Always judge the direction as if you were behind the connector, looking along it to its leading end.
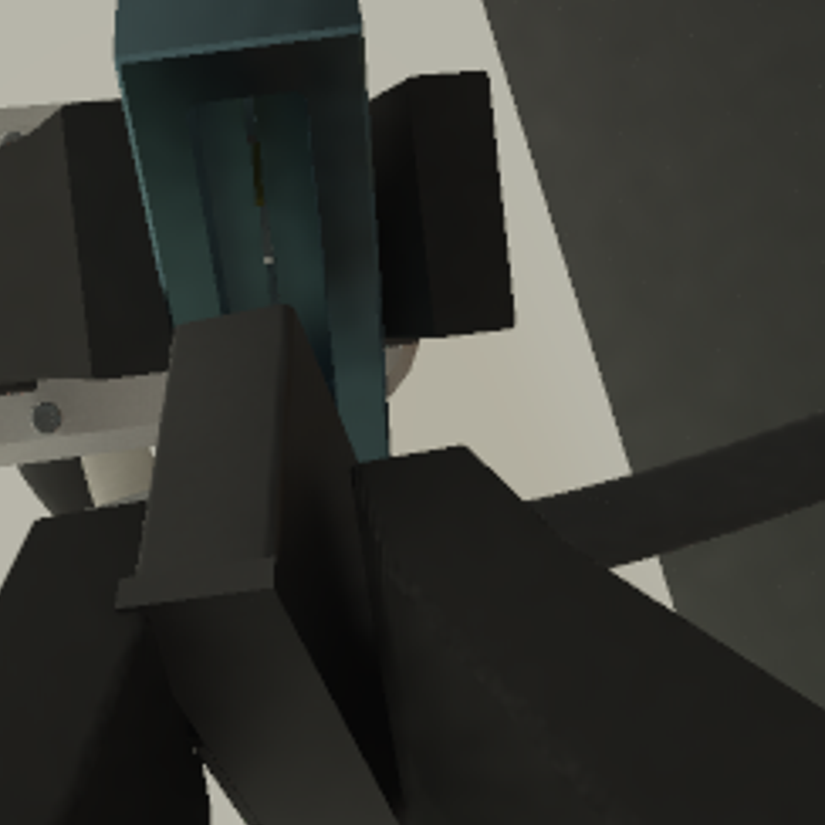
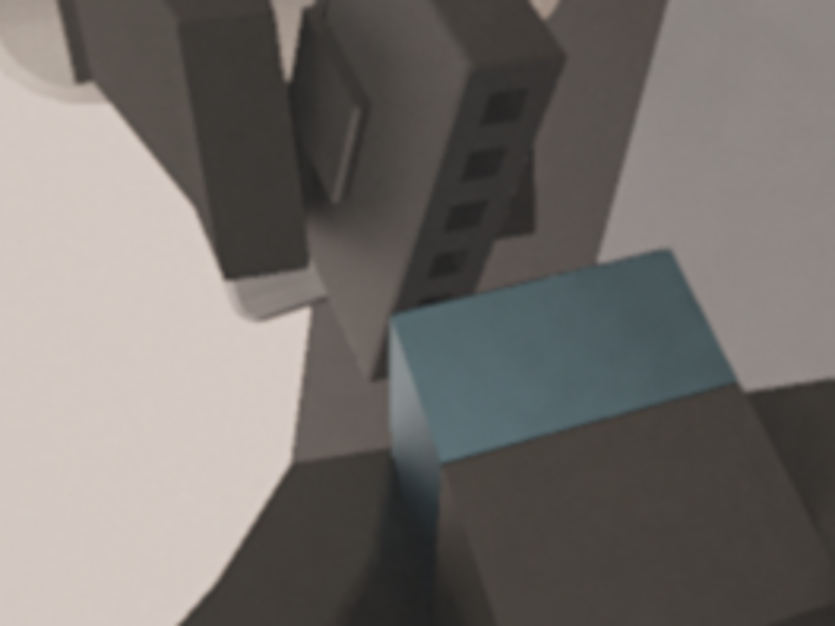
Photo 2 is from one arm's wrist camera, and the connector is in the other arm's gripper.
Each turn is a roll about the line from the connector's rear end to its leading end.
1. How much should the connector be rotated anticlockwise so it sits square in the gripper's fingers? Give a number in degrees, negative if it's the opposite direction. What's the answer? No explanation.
-12
